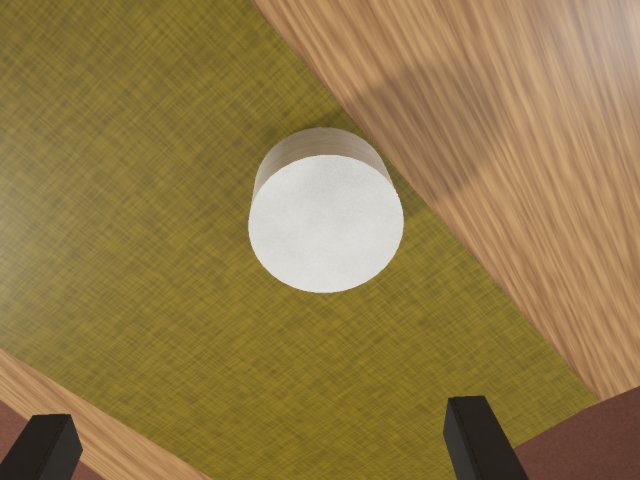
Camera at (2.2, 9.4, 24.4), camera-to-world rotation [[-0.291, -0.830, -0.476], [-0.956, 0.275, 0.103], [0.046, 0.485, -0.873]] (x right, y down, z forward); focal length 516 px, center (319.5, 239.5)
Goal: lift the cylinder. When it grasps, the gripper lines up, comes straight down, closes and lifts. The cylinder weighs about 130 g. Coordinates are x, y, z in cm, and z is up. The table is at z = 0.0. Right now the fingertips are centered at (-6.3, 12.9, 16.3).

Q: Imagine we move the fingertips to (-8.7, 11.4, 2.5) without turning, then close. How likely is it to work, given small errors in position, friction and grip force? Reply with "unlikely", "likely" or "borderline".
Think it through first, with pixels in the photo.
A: Open fingertips: (238, 220) and (411, 215)
Their height above the table: 2.5 cm
Way in: clear.
The fingers overlap it by 1.4 cm from their tips.
Width at the pads: 6.9 cm
Once gripped, the pads press on it head-on.
Weight: about 130 g
Center of mass: (324, 209), 0.2 cm horizontally from the middle of where it's gripped
The pads can hold that.
Answer: likely

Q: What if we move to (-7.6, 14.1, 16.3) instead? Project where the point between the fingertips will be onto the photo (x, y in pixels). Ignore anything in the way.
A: (235, 471)

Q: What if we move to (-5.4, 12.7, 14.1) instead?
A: (263, 329)
